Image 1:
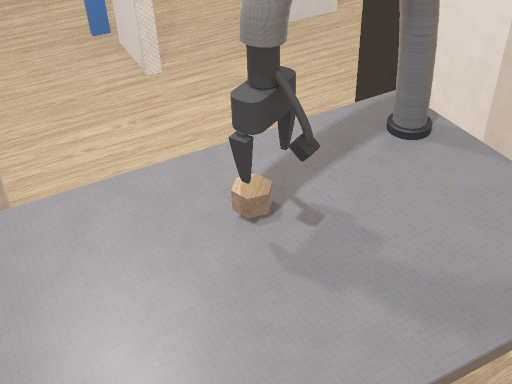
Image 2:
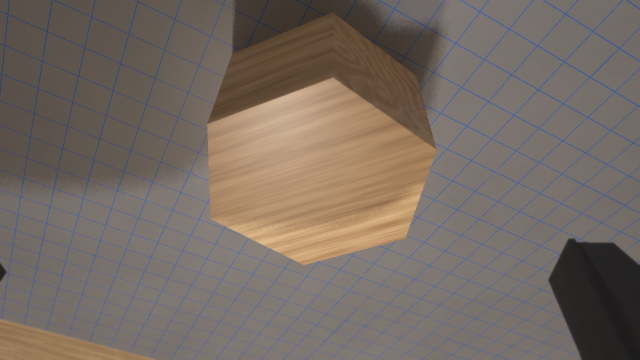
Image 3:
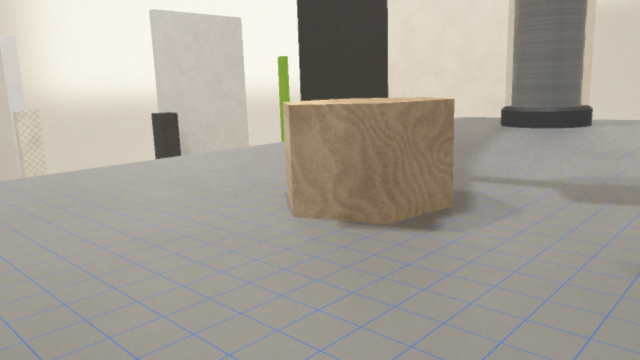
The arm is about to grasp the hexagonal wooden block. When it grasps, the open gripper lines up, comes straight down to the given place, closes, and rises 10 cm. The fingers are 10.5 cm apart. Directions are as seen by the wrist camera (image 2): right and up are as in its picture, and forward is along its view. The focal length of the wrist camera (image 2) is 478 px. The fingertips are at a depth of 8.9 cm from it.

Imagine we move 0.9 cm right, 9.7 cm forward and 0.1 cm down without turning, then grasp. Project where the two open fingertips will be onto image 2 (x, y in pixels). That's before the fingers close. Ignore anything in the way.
(186, 217) and (455, 220)

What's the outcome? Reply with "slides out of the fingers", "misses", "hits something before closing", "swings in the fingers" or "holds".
slides out of the fingers

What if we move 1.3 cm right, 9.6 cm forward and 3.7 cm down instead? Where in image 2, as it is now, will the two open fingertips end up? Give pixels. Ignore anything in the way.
(197, 309) and (468, 313)

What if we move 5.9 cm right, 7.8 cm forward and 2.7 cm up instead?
(312, 142) and (615, 145)

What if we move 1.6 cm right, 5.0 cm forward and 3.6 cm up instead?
(165, 104) and (526, 107)

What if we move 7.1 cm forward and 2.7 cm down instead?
(137, 300) and (451, 304)

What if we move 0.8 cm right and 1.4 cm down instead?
(36, 323) and (599, 332)
